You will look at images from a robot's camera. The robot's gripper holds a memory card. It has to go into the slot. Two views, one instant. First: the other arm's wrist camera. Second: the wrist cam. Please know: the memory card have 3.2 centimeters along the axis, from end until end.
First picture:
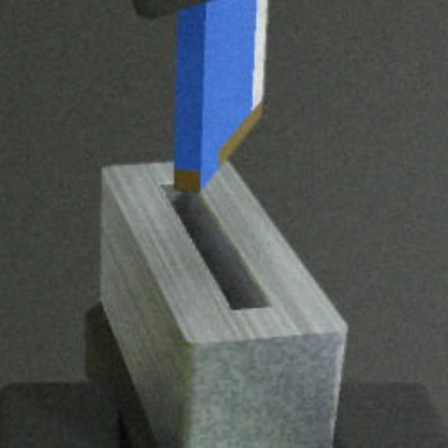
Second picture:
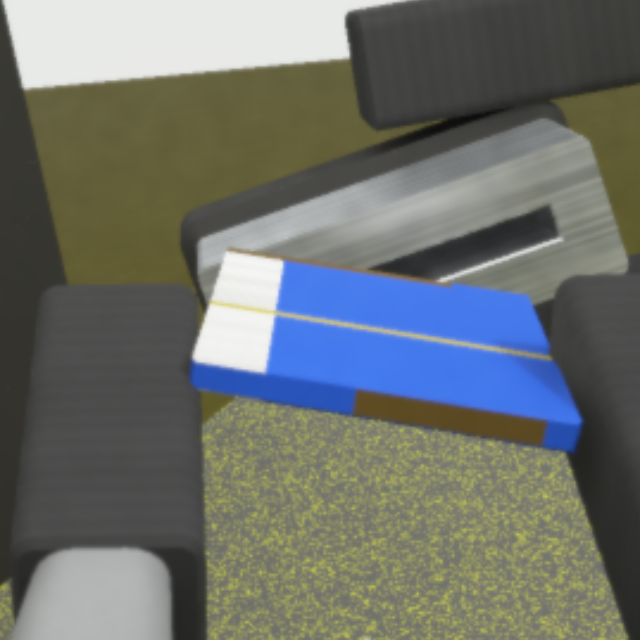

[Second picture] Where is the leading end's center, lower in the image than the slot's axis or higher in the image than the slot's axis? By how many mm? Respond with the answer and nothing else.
0 mm
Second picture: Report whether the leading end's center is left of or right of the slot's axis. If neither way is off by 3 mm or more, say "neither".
left
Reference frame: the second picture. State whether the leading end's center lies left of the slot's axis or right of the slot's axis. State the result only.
left
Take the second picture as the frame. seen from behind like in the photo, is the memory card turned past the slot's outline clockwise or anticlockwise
clockwise
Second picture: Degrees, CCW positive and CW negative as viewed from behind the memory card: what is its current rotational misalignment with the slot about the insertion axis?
-28°
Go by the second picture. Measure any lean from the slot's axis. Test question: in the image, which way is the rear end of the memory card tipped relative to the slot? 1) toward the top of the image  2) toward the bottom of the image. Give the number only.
2
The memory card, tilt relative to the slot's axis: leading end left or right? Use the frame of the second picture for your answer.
right
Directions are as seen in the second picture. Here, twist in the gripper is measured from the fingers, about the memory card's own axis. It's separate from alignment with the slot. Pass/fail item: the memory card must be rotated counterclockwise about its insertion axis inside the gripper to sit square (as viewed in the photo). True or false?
True
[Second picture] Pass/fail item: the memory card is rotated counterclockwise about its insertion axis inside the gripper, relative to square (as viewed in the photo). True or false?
False
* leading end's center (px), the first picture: (221, 151)
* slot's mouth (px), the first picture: (209, 238)
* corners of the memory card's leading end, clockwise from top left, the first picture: (238, 116), (260, 118), (200, 193), (173, 191)
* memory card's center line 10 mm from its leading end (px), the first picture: (225, 30)
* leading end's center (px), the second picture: (374, 283)
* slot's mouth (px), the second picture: (413, 271)
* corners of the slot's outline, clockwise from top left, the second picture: (267, 304), (550, 205), (560, 238), (278, 335)
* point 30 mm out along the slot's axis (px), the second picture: (475, 362)
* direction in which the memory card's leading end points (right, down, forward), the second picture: [0.10, -0.20, 0.98]
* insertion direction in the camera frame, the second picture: [0.00, -0.17, 0.99]
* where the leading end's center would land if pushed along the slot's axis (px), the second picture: (366, 267)
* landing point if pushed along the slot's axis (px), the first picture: (217, 219)
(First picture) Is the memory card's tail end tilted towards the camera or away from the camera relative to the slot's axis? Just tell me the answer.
away
